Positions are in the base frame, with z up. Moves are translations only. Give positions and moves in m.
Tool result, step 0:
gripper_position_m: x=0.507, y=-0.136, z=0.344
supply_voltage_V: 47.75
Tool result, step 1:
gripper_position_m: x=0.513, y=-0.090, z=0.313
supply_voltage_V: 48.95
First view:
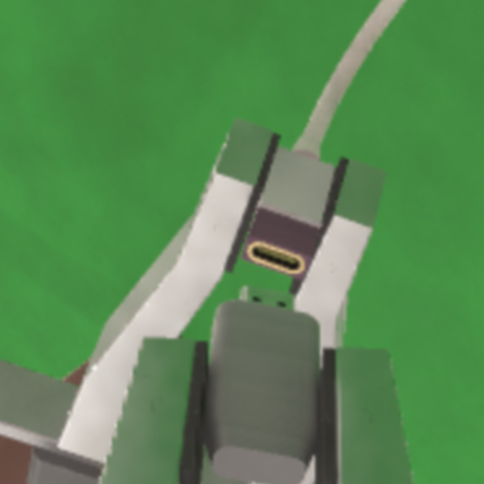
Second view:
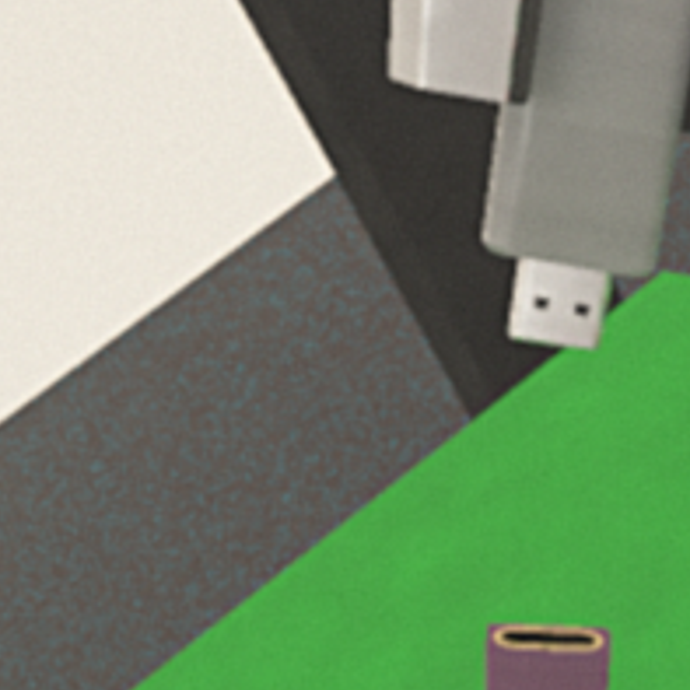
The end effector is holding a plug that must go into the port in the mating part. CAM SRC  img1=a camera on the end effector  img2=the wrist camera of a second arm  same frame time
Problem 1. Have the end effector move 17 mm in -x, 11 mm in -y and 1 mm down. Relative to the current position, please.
x=-0.017, y=-0.011, z=-0.001
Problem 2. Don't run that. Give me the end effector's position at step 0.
x=0.507, y=-0.136, z=0.344
